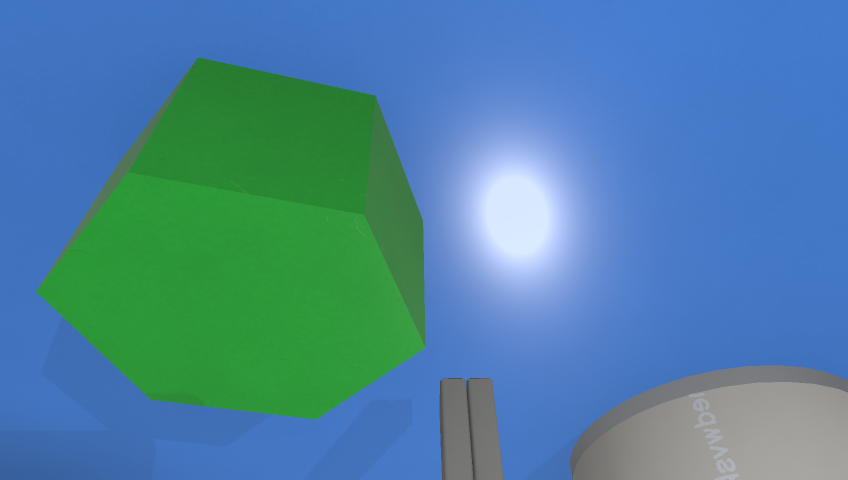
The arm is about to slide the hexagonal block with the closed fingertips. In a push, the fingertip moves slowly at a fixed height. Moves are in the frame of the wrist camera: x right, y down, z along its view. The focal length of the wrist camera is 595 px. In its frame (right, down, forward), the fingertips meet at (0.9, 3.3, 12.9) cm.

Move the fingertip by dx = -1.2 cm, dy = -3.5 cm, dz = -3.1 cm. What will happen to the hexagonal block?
It slides, and turns counterclockwise by about 30° (seen from above).
